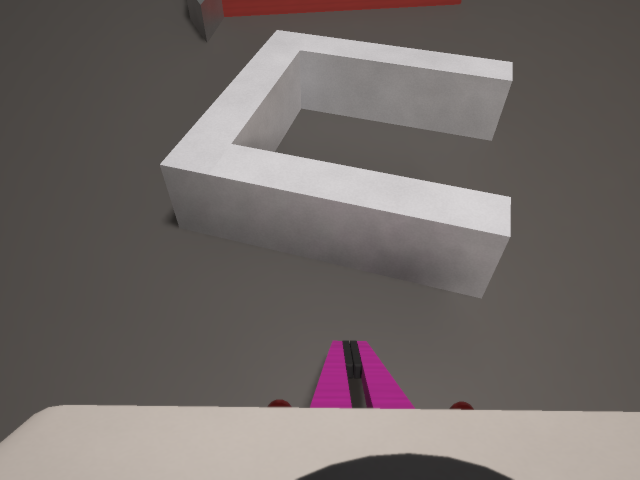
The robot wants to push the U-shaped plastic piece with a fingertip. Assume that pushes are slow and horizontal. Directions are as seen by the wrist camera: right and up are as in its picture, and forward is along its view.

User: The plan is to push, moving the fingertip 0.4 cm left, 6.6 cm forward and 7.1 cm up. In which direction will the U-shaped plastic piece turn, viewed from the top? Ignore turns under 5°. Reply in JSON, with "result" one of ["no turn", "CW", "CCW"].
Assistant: {"result": "no turn"}

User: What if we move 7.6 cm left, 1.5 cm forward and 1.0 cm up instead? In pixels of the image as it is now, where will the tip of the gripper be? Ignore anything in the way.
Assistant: (130, 307)

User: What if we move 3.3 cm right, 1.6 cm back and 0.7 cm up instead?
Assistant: (470, 334)
